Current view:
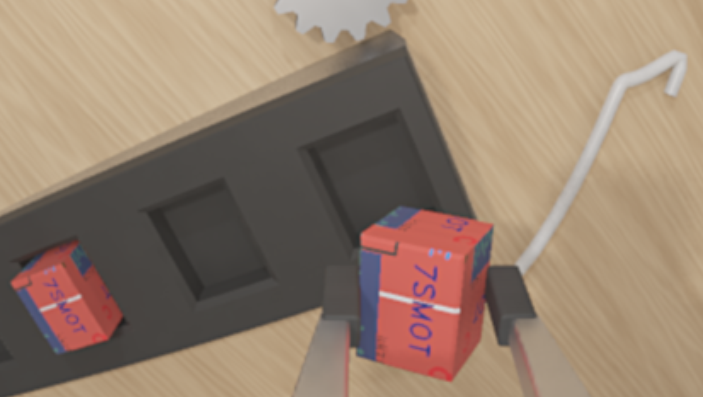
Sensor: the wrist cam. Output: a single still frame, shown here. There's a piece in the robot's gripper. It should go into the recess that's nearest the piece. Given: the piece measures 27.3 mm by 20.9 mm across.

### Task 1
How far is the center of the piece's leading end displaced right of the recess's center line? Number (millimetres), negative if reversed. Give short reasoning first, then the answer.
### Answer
Leading end at (442, 273), recess at (373, 187)
Gap along the axis ≈ 39.3 mm
Pushed straight in, it lands at (435, 200)
Its miss has a component of 61.5 px right
Scale that way ≈ 3.78 px/mm
Offset = 61.5 / 3.78 = 16.3 mm
Final answer: +16.3
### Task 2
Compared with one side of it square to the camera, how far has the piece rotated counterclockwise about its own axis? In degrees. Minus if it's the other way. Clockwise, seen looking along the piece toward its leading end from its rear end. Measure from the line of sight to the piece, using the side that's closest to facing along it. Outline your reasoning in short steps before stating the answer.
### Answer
Across its leading end, its midline runs from (401, 264) to (485, 282)
Square to the camera, that would run from (410, 242) to (475, 304)
So it's rolled about 35° counterclockwise
Final answer: +35
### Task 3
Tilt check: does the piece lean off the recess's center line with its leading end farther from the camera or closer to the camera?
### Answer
Farther
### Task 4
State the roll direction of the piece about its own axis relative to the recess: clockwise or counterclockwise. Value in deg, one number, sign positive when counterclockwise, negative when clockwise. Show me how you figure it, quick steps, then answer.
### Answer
Across its leading end, its midline runs from (401, 264) to (485, 282)
Matched to the recess, that would run from (403, 281) to (483, 264)
So it's rolled about 24° clockwise
Final answer: -24
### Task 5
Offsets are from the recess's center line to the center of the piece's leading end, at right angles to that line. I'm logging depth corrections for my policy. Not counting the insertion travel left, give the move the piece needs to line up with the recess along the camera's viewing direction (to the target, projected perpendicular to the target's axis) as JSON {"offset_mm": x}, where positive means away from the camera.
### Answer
{"offset_mm": -3.7}
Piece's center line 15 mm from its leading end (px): (416, 300)
